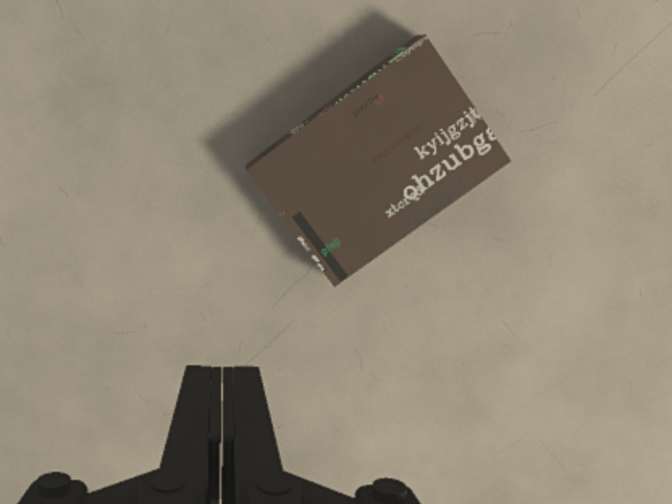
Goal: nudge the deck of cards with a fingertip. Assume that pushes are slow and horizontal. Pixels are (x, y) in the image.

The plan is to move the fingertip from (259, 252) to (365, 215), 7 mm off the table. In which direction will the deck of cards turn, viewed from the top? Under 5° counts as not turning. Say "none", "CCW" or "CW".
CCW

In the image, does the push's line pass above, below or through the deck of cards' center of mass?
Below it

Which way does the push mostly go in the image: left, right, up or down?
right
